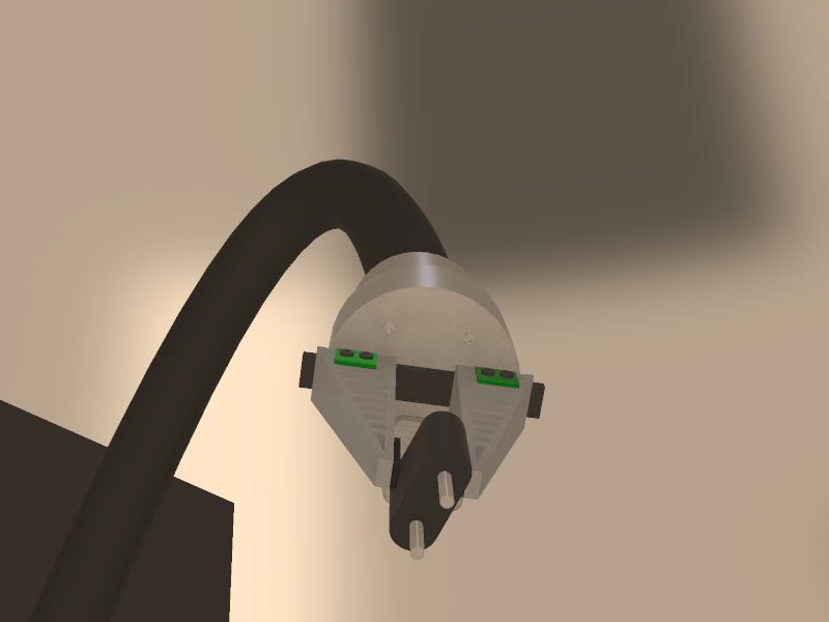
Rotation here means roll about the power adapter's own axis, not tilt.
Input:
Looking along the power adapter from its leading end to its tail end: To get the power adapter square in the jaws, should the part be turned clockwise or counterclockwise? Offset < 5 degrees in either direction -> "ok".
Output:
Counterclockwise

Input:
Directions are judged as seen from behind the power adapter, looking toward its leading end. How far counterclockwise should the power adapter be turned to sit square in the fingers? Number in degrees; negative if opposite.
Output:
-19.7

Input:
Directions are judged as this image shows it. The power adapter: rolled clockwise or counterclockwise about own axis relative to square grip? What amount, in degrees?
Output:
Clockwise, 19.7 degrees
